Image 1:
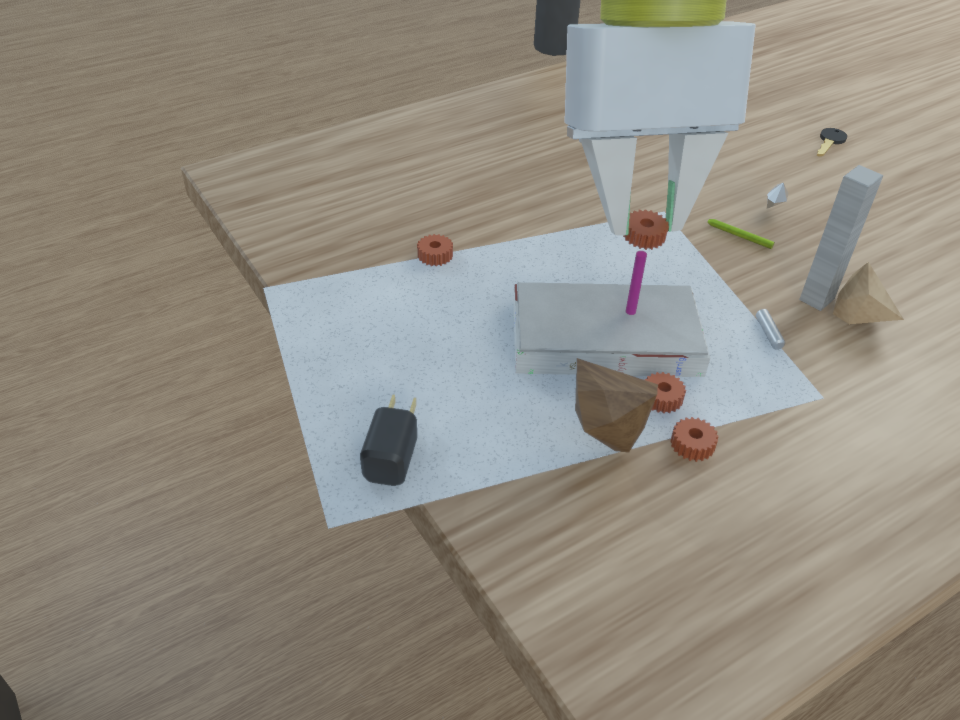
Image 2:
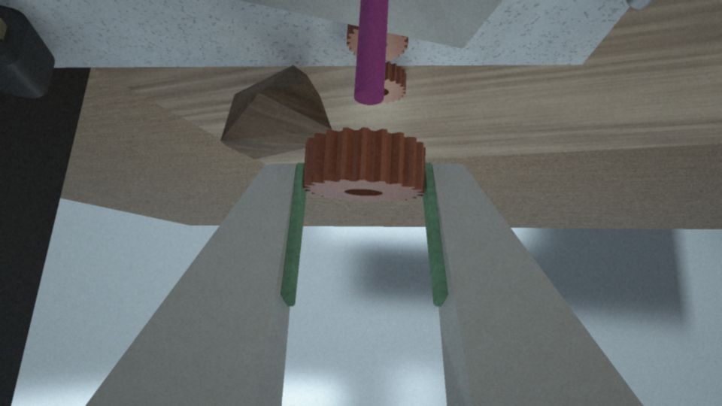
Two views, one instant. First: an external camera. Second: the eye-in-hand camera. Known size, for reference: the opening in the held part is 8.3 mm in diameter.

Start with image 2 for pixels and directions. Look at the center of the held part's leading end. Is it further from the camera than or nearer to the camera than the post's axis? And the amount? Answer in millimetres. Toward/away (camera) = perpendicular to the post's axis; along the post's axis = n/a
nearer, 1.1 mm
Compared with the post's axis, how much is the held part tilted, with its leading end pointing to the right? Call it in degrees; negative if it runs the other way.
-0.7
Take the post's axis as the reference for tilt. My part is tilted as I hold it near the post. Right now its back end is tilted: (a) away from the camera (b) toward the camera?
a
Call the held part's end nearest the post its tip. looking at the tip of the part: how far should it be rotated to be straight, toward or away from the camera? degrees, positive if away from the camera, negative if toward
+3.6°
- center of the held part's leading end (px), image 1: (644, 235)
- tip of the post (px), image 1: (641, 253)
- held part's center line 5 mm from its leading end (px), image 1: (645, 229)
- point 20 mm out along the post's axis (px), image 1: (646, 226)
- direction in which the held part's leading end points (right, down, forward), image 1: [-0.05, 0.67, 0.74]
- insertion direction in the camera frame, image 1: [-0.02, 0.71, 0.70]
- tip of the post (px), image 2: (368, 98)
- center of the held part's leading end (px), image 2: (365, 148)
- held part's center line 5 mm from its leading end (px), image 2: (364, 170)
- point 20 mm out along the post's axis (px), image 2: (363, 182)
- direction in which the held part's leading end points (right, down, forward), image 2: [0.05, -0.99, 0.15]
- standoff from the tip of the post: 12.5 mm
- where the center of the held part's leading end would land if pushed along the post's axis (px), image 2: (368, 95)
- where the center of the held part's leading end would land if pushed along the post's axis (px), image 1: (640, 252)
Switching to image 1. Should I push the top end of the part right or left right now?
Left
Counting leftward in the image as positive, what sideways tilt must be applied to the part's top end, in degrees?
2.2°
